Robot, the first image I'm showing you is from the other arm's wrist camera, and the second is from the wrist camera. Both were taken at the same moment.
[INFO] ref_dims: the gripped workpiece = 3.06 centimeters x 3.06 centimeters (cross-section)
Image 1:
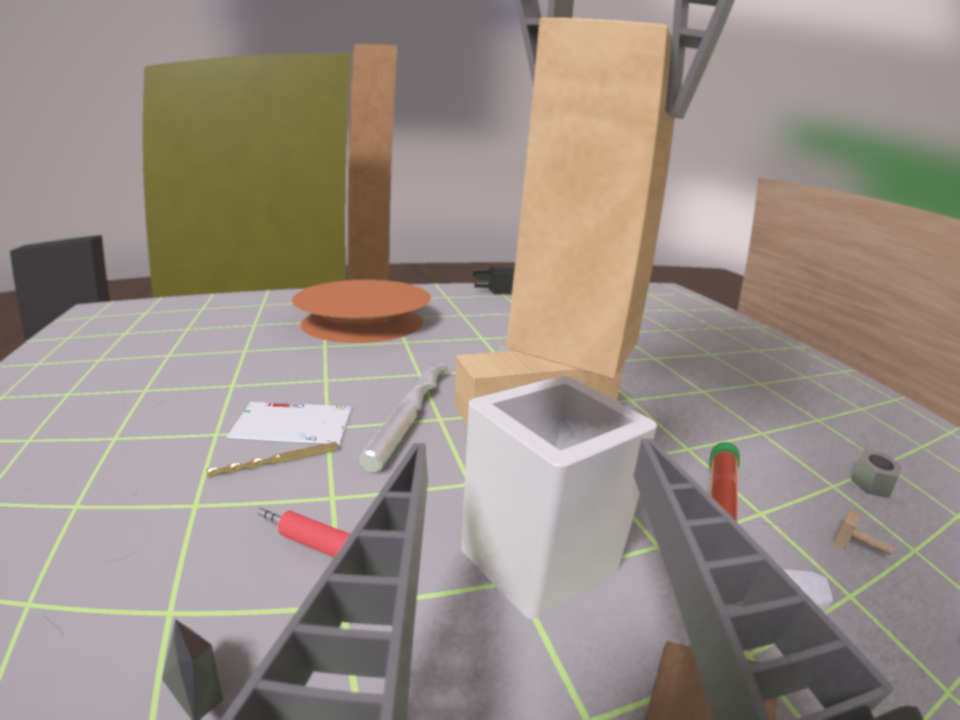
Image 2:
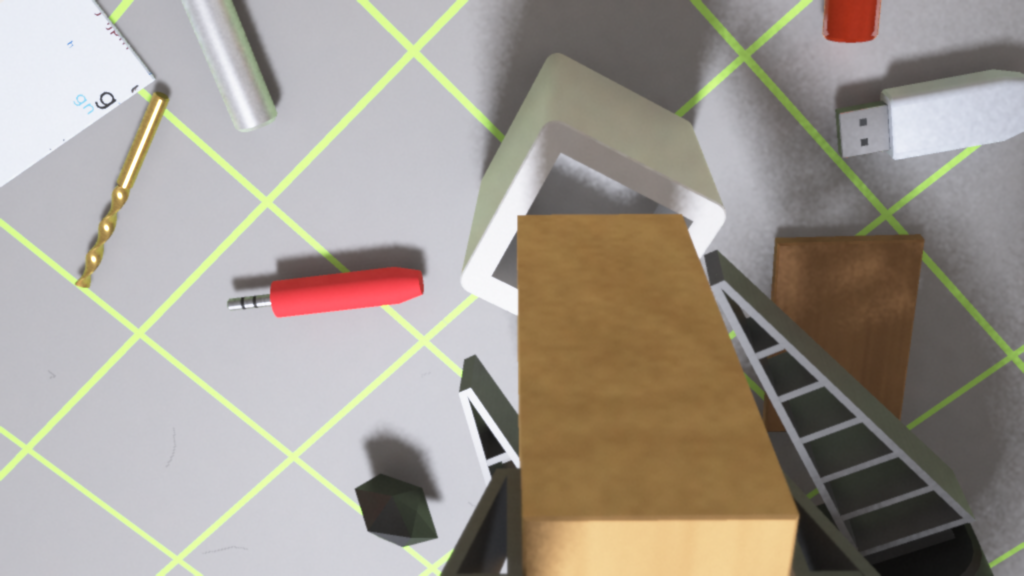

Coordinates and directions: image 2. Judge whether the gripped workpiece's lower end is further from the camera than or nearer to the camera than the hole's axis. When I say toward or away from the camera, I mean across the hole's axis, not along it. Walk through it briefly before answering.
Image 2: tip at (596, 287), hole at (590, 249)
Image 1: tip at (575, 346), hole at (563, 412)
Let g be the gap along the axis, d the offset away from image 2's camera, and s the offset to the right in image 2
s ≈ 0.8 mm
In image 2 it looks 7.3 mm out along the axis: 0.39 g + 0.92 d = 7.3
In image 1 it looks 19.5 mm out along the axis: 0.89 g - 0.45 d - 0.08 s = 19.5
Solving: g = 21.4 mm, d = -1.1 mm
Final answer: Nearer

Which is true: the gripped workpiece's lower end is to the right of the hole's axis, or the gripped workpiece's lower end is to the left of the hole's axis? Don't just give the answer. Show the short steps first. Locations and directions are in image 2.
Tip at (596, 287), hole at (590, 249)
Gap along the axis ≈ 21.4 mm
Pushed straight in, it lands at (593, 243)
Its miss has a component of 3.7 px to the right
Scale that way ≈ 4.74 px/mm
Offset = 3.7 / 4.74 = 0.8 mm
Final answer: Right

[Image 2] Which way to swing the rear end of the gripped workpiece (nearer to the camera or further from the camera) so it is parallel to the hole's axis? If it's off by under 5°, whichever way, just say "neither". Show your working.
Tip at (596, 287)
50 mm back along its center line: (622, 437)
If it were straight, that would be at (606, 430)
The difference has a component of 8.0 px further from the camera
At about 5.66 px/mm, that's 8.0 / 5.66 = 1.4 mm
Its rear end leans asin(1.4 / 50) = 2° that way, so its tip points nearer to the camera
Final answer: neither

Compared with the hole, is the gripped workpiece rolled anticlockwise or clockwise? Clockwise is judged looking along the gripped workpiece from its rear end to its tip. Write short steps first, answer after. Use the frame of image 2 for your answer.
Across its tip, its midline runs from (519, 287) to (674, 286)
Matched to the hole, that would run from (528, 254) to (663, 318)
So it's rolled about 28° anticlockwise
Final answer: Anticlockwise
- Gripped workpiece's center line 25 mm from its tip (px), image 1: (589, 261)
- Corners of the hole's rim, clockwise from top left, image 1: (491, 403), (565, 383), (635, 421), (560, 451)
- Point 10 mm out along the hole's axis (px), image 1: (567, 382)
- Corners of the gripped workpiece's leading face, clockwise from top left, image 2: (519, 216), (679, 214), (669, 353), (519, 354)
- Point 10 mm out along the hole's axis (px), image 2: (591, 268)
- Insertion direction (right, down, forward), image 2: [0.05, -0.43, 0.90]
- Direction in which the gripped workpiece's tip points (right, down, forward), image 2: [0.00, -0.45, 0.89]
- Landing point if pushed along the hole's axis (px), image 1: (566, 411)
